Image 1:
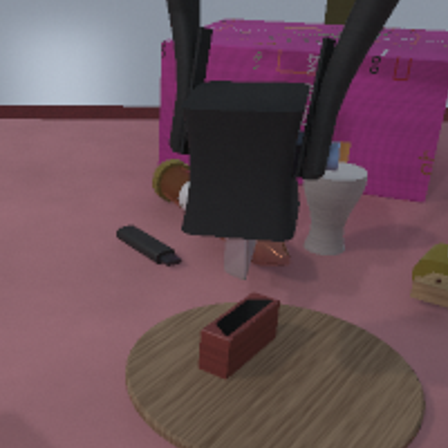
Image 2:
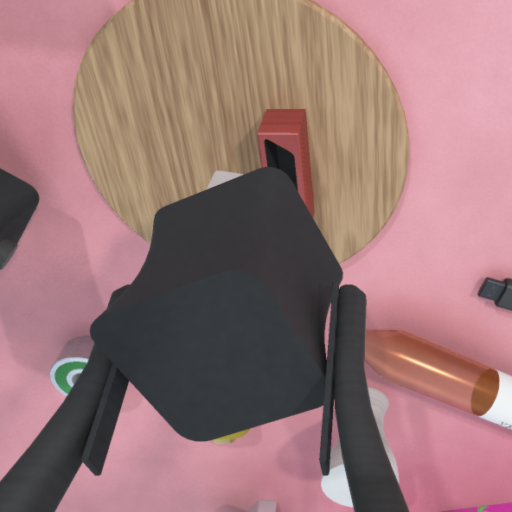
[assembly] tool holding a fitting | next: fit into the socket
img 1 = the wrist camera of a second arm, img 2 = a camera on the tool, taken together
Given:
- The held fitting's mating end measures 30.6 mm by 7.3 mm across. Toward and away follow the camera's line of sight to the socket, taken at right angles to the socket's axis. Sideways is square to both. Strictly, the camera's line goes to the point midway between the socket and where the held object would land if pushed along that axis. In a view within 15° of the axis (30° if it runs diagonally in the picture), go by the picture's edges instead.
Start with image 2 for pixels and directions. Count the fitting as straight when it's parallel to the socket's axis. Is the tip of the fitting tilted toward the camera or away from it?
away
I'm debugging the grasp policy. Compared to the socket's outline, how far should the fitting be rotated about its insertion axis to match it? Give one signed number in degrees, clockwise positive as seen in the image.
23°
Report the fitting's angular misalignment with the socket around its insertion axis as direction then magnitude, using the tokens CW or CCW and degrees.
CCW 23
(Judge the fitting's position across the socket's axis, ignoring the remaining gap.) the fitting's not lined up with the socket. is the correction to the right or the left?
to the right
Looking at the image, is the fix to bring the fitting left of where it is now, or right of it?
The fix is to bring it right.
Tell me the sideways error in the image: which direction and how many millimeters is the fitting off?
Left, 3.5 mm
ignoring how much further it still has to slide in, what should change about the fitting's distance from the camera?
make it farther
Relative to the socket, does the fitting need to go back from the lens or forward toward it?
Back from the lens, 6.0 mm.
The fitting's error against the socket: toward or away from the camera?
Toward
